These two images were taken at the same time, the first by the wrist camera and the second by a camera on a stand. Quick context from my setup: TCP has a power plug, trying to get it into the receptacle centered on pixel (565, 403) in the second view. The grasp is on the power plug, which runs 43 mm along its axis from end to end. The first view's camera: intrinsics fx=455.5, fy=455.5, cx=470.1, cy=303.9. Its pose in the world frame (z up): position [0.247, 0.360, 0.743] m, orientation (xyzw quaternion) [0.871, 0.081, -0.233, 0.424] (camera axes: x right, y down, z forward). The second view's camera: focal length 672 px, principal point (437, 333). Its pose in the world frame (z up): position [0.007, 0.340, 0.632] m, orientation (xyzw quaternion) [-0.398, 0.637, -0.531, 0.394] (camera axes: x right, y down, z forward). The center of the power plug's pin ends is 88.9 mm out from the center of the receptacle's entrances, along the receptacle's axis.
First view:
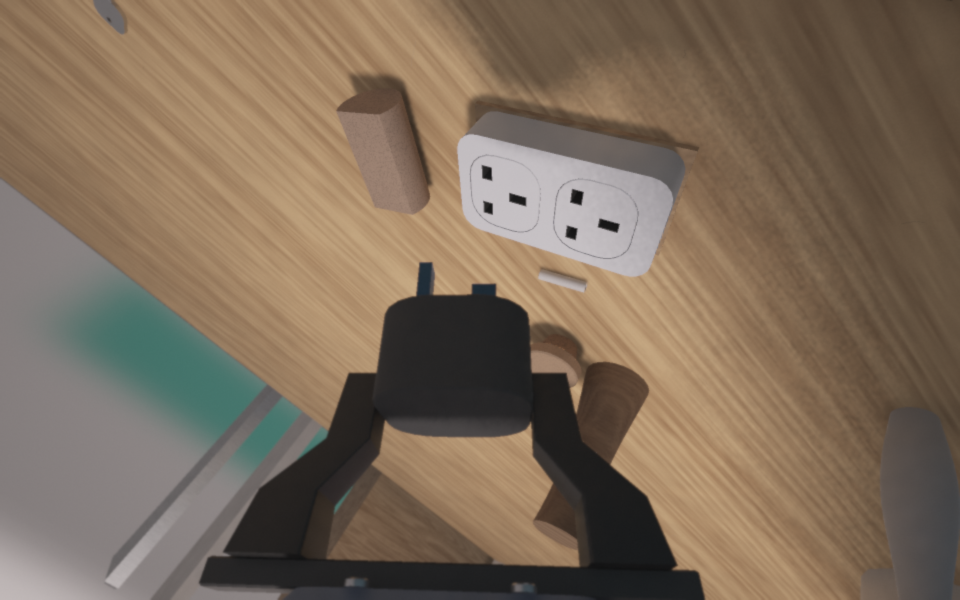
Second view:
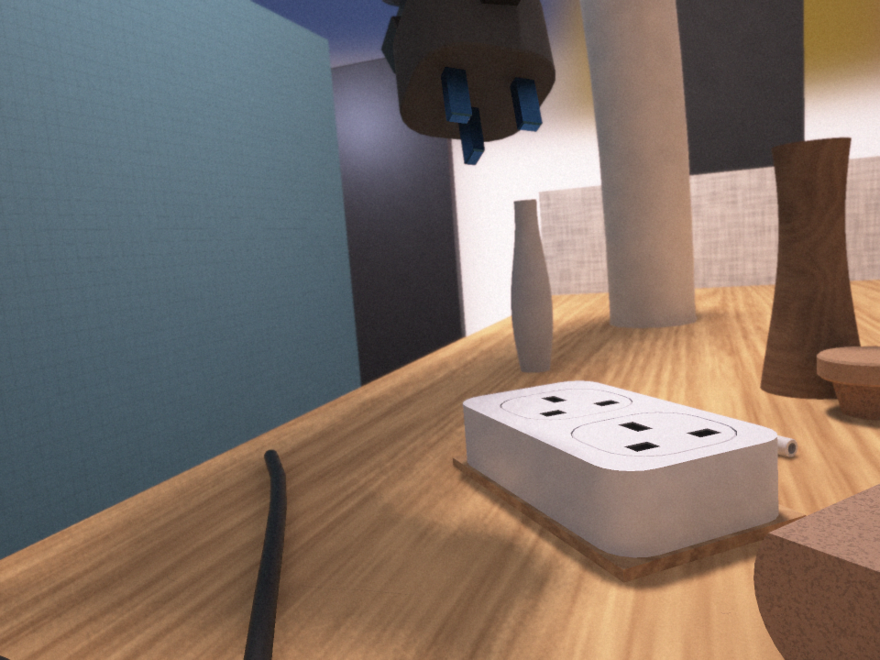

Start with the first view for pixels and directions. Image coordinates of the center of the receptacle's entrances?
(593, 221)
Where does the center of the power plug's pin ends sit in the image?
(461, 286)
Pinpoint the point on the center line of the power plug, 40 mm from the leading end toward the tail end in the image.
(455, 405)
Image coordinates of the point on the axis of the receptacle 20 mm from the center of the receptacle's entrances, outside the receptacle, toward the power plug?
(578, 248)
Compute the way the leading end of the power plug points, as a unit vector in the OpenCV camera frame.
[0.03, -0.86, 0.51]
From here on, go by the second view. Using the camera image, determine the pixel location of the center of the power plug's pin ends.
(483, 143)
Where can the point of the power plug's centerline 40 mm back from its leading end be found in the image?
(467, 39)
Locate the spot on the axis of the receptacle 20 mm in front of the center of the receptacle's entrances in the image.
(562, 348)
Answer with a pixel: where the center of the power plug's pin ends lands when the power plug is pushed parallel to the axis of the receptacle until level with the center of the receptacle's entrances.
(503, 432)
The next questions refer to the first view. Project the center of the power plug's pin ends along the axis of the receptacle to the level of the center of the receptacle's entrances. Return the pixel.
(561, 145)
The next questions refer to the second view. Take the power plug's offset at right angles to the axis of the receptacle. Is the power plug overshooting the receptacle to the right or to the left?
left
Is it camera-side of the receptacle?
Yes.
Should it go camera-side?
No.
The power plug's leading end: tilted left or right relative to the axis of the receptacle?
right
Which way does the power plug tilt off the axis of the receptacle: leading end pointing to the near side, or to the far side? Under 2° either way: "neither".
near side
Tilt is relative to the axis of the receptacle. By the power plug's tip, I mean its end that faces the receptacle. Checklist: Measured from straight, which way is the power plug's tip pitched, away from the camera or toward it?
The tip is pitched 27° toward the camera.
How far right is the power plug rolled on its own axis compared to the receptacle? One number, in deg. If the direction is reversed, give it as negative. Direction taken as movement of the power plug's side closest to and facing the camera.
-2
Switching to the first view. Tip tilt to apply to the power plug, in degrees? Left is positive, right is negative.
-27°
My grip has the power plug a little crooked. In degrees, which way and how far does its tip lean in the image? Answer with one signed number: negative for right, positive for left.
27°
